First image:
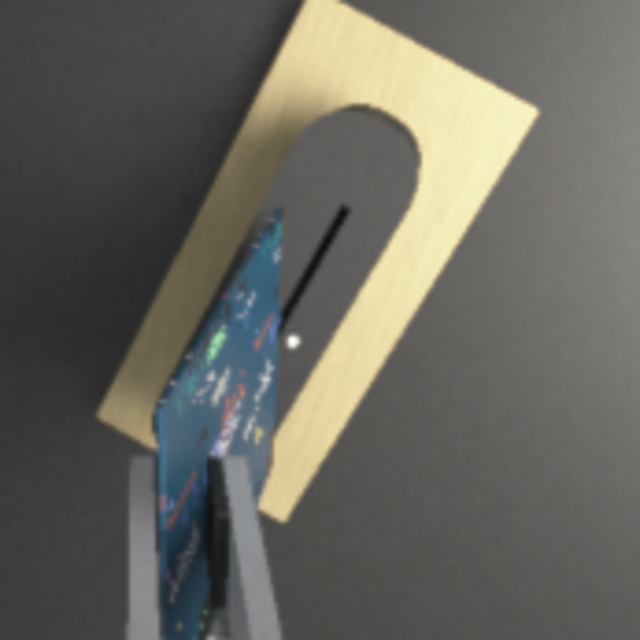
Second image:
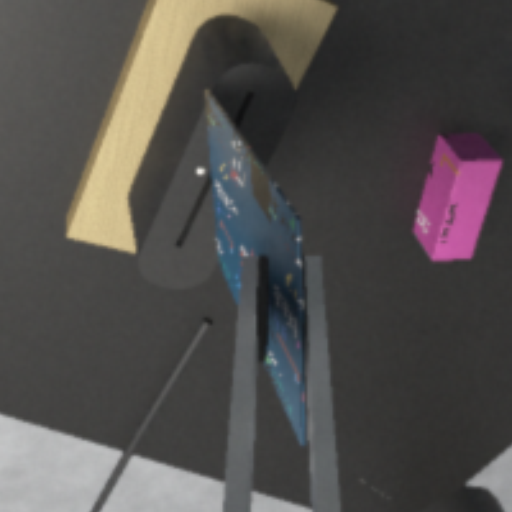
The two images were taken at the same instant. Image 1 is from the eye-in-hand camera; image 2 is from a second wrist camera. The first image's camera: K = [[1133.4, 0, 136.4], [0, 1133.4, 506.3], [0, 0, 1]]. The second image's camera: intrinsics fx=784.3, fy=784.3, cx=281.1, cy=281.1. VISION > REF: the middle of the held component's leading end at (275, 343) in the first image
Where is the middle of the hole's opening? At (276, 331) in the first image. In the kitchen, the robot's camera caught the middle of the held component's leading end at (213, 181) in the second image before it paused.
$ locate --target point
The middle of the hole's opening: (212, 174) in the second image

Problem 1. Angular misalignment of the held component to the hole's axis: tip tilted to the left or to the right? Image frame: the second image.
left

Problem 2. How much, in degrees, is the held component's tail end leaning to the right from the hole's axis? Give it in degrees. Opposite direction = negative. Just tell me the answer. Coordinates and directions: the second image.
4

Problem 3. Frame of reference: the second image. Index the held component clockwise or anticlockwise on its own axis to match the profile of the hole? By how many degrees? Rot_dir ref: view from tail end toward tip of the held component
26° clockwise

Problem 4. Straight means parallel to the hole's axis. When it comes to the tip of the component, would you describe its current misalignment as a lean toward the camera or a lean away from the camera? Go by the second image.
Away

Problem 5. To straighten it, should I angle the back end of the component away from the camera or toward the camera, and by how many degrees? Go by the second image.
Away from the camera, 9 degrees

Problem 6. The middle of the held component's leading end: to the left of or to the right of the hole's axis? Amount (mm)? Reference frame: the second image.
0.4 mm left

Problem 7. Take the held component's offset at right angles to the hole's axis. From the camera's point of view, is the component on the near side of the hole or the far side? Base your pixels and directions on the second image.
The near side.

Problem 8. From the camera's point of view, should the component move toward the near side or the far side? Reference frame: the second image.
Toward the far side.
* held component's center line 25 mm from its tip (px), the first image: (251, 397)
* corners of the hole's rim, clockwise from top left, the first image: (341, 204), (351, 209), (217, 446), (207, 441)
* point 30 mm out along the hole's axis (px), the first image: (254, 368)
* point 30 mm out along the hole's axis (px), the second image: (232, 232)
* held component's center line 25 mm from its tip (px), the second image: (232, 216)
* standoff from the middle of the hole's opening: 5.8 mm
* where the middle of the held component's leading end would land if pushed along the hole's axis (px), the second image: (210, 171)
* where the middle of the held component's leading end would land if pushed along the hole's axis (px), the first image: (279, 337)
